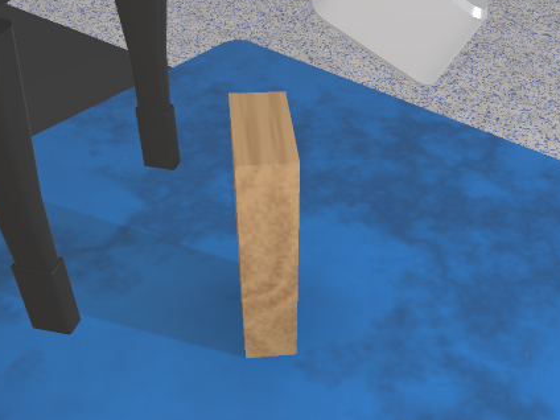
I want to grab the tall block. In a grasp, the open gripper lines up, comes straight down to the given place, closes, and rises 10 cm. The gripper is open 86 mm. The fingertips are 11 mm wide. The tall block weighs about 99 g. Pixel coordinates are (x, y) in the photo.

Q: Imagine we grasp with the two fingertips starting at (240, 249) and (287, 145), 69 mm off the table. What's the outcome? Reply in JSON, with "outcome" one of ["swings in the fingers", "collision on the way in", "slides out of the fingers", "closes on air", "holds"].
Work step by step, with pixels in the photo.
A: Way in: a finger hits the tall block at (234, 167).
Answer: {"outcome": "collision on the way in"}
